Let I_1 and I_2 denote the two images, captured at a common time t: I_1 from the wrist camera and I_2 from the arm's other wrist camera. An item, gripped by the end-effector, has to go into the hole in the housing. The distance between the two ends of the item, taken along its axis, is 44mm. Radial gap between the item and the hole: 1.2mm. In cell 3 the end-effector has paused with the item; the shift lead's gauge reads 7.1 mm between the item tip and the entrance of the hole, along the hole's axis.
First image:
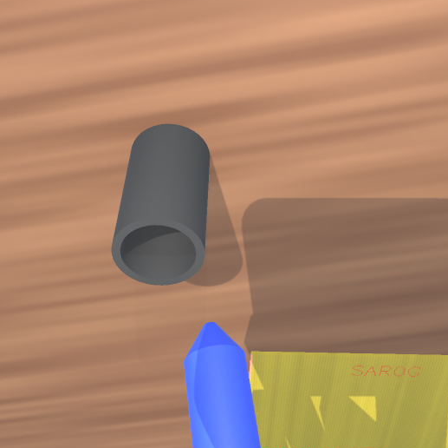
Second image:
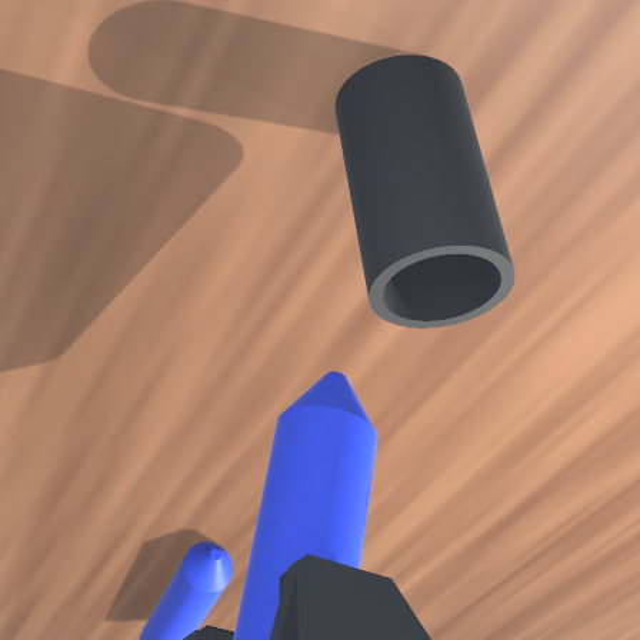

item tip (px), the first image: (209, 324)
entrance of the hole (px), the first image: (158, 253)
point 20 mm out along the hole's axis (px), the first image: (144, 361)
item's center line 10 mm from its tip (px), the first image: (218, 388)
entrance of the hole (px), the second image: (441, 288)
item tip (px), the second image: (336, 377)
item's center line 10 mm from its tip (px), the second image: (318, 478)
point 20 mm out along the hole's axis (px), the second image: (487, 487)
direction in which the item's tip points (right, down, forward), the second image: [0.17, -0.73, 0.67]
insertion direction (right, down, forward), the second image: [-0.11, -0.74, 0.67]
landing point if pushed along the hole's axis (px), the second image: (326, 311)
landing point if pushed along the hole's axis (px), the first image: (211, 289)
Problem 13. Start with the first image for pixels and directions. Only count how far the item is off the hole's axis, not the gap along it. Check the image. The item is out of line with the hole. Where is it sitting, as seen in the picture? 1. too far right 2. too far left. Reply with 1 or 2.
1
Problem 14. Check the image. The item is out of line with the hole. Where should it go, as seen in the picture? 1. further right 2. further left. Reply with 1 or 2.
2
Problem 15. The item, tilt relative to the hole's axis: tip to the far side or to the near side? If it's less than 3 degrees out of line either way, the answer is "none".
near side
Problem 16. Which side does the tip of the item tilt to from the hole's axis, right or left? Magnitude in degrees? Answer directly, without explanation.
left, 10 degrees
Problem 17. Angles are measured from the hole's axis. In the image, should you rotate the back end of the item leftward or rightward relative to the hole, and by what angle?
Leftward, 10°
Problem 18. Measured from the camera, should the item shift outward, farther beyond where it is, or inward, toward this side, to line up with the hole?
Inward
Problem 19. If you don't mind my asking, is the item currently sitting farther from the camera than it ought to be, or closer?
farther
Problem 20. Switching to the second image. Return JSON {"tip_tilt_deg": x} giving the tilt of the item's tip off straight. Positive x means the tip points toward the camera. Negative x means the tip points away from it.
{"tip_tilt_deg": -3}
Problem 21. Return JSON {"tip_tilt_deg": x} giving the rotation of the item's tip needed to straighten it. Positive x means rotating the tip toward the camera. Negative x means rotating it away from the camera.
{"tip_tilt_deg": 3}
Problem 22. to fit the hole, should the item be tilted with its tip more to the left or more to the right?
left
